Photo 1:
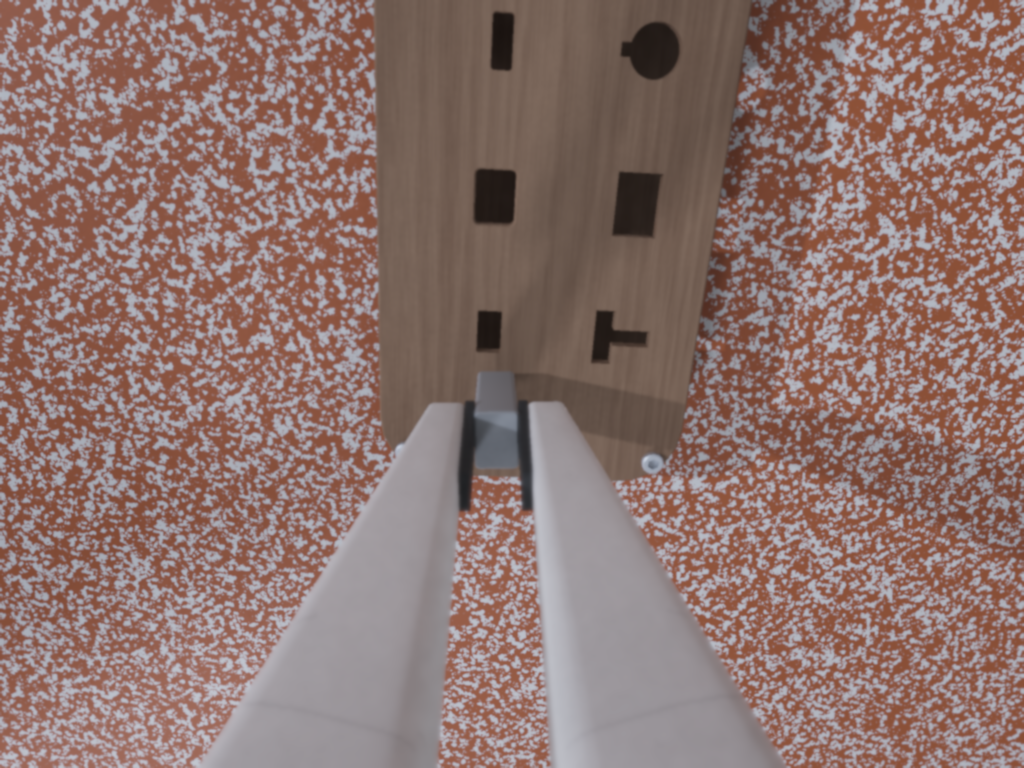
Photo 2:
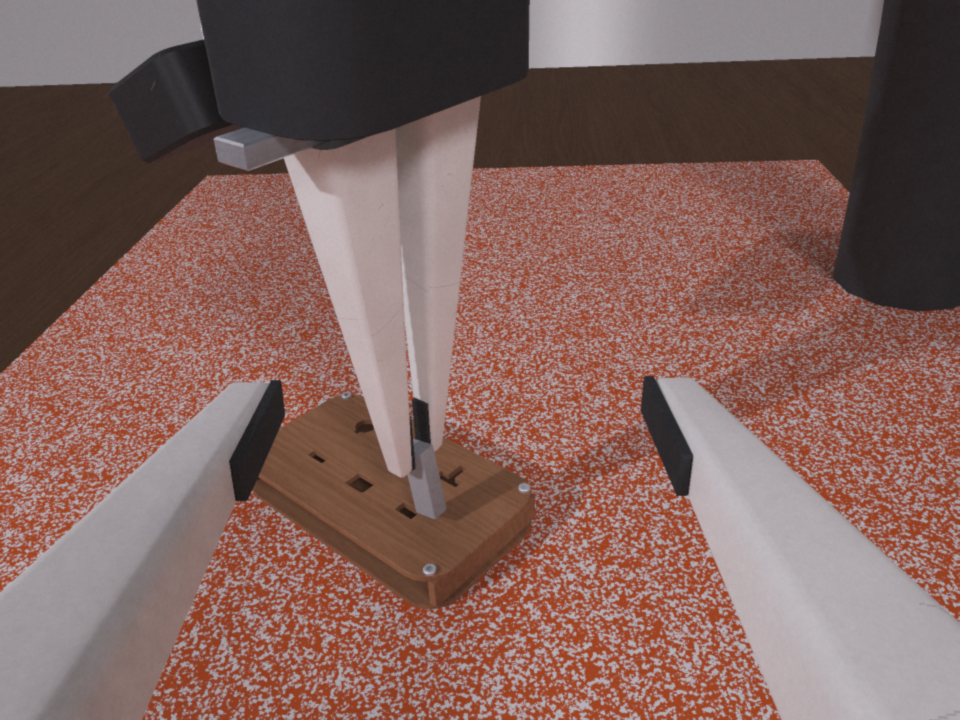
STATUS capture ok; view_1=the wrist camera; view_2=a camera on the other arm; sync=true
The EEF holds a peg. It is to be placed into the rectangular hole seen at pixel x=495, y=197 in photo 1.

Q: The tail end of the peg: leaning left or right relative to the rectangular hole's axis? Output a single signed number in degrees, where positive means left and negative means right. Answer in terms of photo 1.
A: -0.3

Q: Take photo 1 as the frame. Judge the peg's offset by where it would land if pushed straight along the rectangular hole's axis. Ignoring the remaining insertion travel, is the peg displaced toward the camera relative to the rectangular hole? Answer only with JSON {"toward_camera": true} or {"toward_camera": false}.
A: {"toward_camera": false}

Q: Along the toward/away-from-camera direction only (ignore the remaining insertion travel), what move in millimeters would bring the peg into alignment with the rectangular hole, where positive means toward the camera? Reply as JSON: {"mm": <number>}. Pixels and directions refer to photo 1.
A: {"mm": 37.1}

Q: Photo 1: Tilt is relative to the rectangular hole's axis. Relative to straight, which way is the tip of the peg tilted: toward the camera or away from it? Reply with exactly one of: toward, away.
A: away

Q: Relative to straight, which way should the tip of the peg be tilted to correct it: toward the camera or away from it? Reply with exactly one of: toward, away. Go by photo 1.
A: toward

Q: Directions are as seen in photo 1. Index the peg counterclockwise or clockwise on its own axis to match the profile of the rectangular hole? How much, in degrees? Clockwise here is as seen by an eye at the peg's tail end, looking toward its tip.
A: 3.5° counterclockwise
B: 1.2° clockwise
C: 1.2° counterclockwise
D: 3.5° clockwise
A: D
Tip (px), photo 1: x=496, y=394
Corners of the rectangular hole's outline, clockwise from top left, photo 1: x=475, y=168, x=517, y=170, x=514, y=226, x=473, y=224
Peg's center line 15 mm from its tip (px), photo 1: x=496, y=417
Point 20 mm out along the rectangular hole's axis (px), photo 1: x=494, y=216
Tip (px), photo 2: x=431, y=510
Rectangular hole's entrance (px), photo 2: x=360, y=482
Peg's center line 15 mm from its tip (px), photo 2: x=423, y=477
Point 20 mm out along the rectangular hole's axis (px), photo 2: x=353, y=442
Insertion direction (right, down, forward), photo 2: [0.05, 0.85, 0.53]
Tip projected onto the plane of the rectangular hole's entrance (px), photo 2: x=432, y=520
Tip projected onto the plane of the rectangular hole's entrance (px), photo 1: x=496, y=385

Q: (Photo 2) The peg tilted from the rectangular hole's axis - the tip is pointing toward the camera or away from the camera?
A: Toward

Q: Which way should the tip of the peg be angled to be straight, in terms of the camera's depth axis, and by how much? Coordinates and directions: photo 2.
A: Away from the camera, 6.5°
